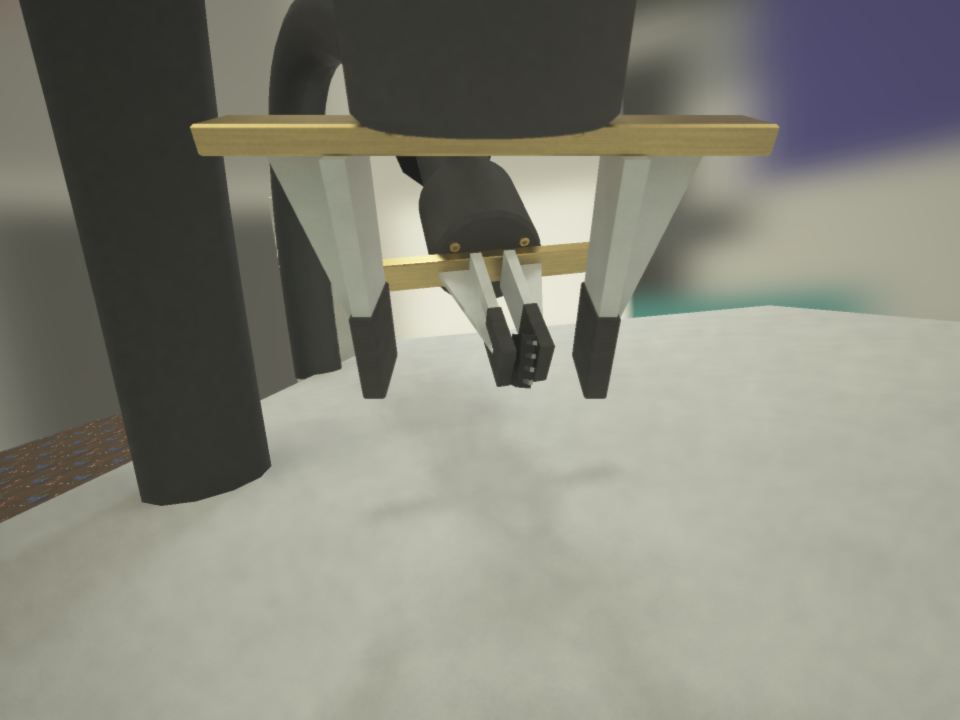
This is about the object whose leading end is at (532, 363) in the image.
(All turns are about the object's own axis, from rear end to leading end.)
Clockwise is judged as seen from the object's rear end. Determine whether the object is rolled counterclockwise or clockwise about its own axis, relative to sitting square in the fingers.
Counterclockwise
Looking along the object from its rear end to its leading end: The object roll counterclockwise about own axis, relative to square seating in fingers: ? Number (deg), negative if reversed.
13
